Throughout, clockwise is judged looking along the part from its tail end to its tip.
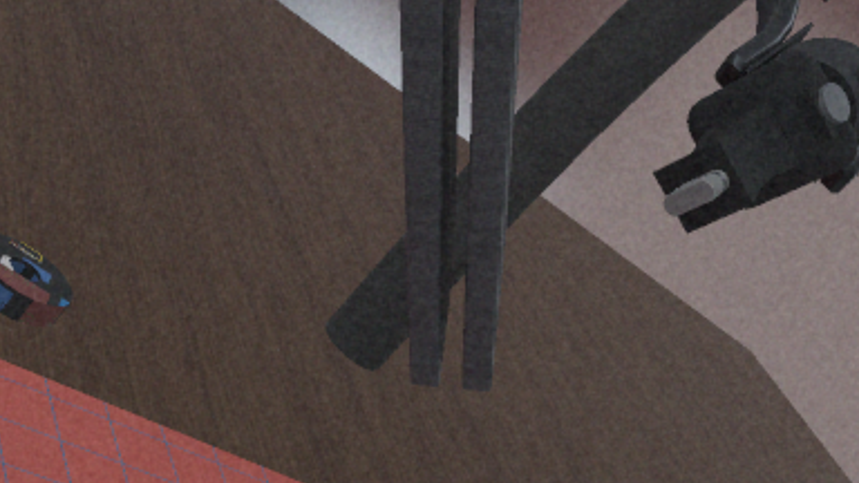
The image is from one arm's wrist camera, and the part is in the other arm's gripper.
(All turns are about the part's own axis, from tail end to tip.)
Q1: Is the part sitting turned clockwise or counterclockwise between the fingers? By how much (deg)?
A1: 21° counterclockwise

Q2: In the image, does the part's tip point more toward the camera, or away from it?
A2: toward
